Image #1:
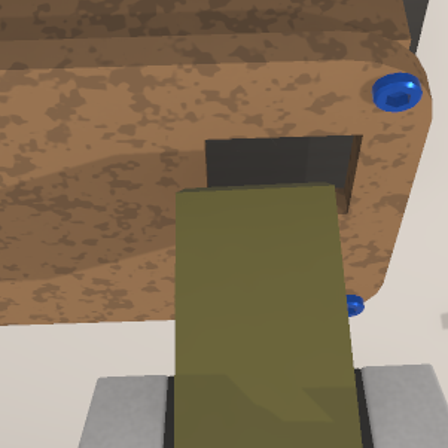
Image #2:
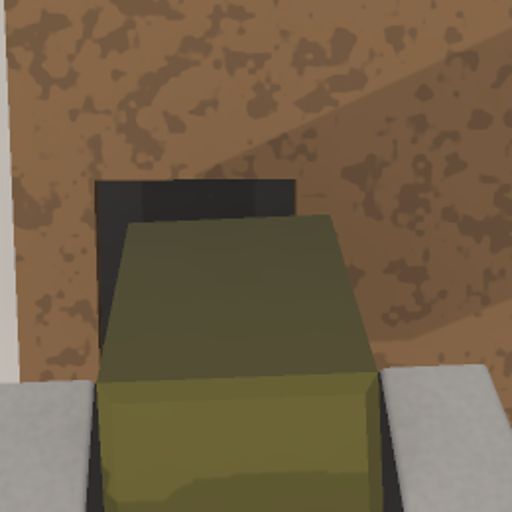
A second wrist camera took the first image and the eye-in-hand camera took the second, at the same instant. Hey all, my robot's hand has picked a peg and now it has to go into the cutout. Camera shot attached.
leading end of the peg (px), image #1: x=256, y=214
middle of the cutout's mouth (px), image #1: x=280, y=179
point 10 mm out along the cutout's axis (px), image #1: x=286, y=245
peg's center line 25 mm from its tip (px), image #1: x=266, y=413
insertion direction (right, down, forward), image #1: [-0.03, -0.78, 0.62]
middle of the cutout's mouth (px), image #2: x=196, y=274
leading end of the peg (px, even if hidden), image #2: x=233, y=311
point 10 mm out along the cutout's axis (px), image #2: x=194, y=320
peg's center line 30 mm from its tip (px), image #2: x=241, y=468
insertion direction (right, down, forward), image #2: [0.02, -0.19, 0.98]
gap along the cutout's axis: 6.0 mm
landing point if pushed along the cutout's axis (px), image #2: x=232, y=284
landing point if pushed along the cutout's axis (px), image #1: x=254, y=175
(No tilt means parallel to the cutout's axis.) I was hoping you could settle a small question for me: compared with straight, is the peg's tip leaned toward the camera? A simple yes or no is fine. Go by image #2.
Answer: No
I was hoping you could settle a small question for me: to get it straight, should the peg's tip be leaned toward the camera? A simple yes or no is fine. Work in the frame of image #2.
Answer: Yes
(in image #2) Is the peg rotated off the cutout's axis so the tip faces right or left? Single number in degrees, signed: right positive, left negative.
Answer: -0.2
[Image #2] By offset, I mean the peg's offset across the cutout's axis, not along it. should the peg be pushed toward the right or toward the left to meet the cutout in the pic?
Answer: toward the left
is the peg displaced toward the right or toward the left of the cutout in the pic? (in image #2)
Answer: toward the right
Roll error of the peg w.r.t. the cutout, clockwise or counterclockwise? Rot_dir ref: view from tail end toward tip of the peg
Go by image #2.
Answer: counterclockwise
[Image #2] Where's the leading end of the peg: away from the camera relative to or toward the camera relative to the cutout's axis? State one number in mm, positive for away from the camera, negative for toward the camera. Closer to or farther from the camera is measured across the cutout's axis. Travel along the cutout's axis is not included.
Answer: 1.1
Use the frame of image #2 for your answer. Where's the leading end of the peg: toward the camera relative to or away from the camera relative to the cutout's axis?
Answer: away
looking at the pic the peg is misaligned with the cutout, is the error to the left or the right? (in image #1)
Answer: to the left
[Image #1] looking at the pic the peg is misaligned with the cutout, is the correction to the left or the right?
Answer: to the right
